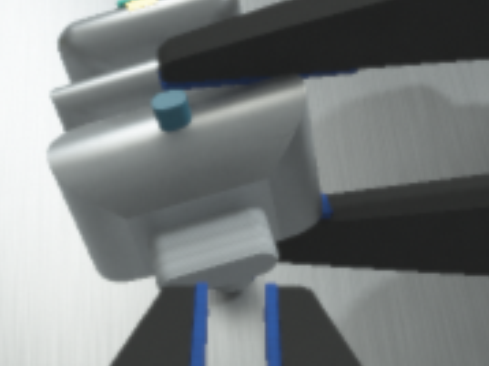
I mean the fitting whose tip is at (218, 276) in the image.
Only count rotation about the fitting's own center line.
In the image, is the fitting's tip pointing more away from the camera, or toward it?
toward
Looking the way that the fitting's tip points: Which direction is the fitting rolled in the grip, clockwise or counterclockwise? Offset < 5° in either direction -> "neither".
clockwise
